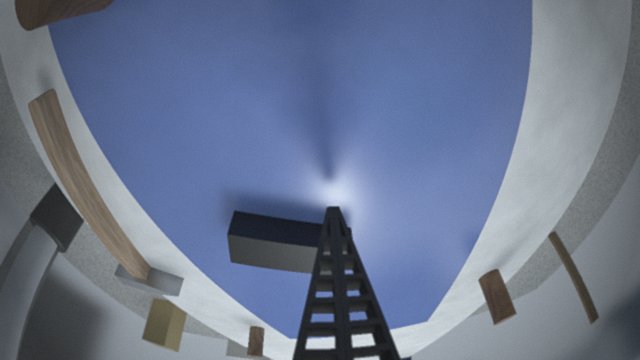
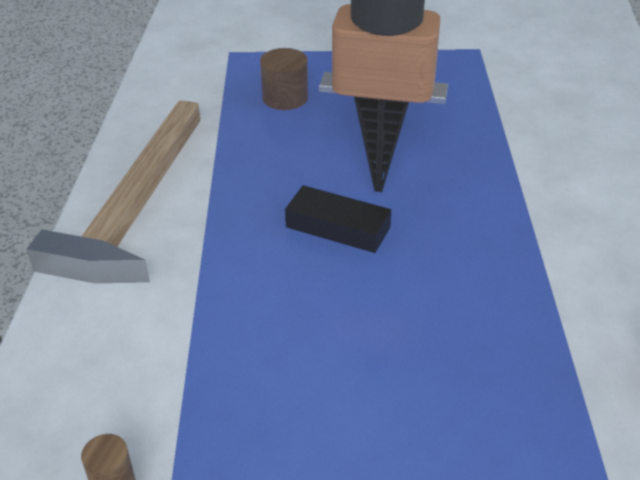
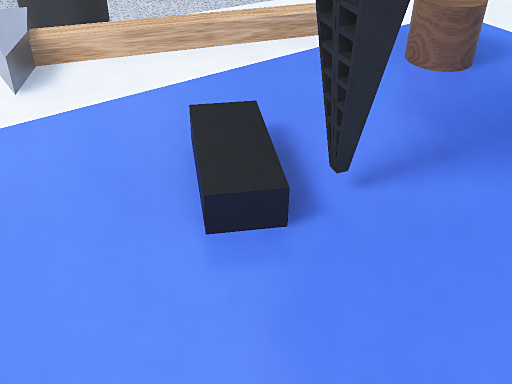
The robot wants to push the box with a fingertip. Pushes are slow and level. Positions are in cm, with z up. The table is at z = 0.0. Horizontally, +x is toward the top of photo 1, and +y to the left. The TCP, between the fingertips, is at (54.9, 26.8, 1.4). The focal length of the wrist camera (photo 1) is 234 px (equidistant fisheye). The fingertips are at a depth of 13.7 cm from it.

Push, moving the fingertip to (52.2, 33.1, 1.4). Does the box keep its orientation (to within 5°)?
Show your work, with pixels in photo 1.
The push goes from (332, 209) to (240, 236).
In photo 1, it goes mostly left.
The center of mass is at (289, 246).
The push's line passes above the center of mass.
Pushing left, above the center of mass, turns it counterclockwise.
Answer: No
